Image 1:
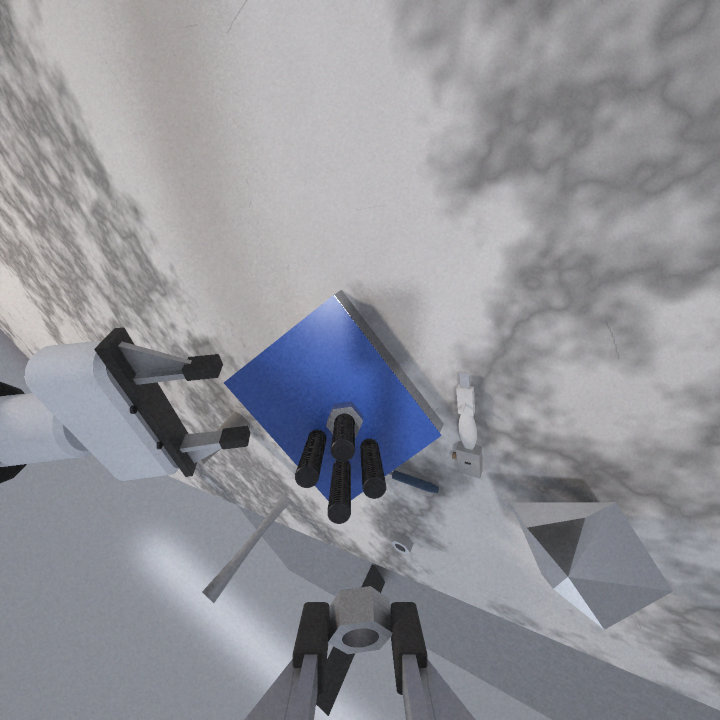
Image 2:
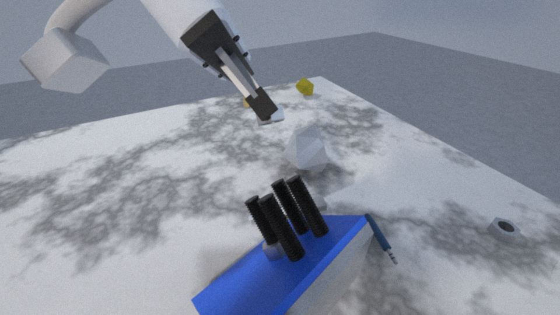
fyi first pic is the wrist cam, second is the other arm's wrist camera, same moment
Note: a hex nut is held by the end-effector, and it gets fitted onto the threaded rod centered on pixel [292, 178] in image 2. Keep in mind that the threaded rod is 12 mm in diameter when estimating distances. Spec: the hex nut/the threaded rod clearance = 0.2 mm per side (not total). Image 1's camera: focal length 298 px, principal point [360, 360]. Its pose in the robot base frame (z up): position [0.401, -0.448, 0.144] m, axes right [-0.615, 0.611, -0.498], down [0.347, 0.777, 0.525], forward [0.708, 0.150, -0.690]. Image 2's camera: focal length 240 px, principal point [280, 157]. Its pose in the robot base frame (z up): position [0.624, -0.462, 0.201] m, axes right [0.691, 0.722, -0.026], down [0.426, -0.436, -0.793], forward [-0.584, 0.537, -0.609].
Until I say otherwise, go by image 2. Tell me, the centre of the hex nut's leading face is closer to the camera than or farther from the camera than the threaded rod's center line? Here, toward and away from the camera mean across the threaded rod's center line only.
farther
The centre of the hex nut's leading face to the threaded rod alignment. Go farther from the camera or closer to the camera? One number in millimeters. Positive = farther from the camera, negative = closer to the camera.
-9
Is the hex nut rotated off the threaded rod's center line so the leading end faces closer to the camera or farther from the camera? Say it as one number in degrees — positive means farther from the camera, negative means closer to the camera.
-1.2
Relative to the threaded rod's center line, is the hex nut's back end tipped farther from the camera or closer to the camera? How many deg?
farther, 1.2°
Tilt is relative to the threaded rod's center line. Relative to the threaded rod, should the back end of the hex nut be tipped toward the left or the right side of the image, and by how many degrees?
Toward the left side, 15.4 degrees
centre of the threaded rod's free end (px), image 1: [338, 514]
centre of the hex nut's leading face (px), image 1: [358, 602]
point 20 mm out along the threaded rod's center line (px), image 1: [336, 545]
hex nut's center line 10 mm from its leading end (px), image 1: [360, 637]
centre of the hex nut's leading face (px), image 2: [271, 122]
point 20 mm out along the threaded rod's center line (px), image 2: [278, 153]
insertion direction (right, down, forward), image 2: [0.47, 0.88, 0.08]
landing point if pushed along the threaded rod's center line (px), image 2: [298, 172]
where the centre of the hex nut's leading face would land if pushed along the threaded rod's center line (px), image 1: [356, 522]
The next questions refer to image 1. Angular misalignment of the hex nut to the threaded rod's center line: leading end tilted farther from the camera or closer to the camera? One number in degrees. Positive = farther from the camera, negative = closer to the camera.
-15.3
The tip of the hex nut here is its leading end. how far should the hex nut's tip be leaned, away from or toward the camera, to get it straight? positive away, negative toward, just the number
+15.3°
